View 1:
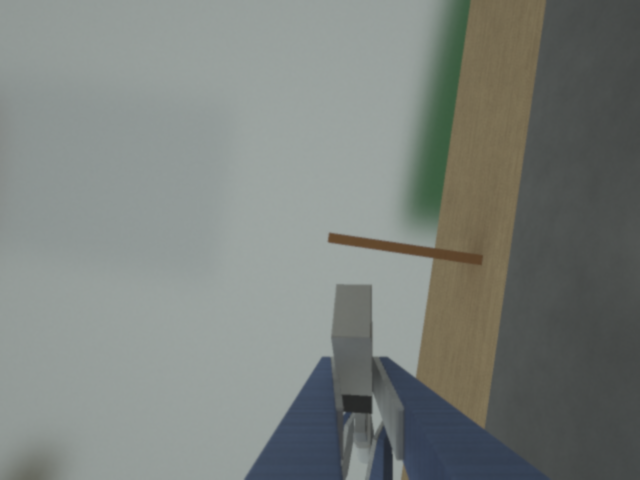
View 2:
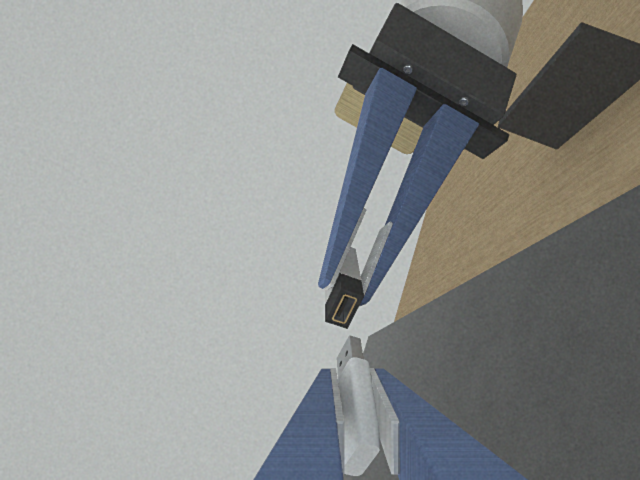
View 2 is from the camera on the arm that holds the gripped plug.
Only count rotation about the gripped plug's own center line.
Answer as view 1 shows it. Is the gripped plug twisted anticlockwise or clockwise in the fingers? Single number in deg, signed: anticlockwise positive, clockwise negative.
20.9
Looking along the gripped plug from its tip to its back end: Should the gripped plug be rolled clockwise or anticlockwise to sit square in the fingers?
Clockwise
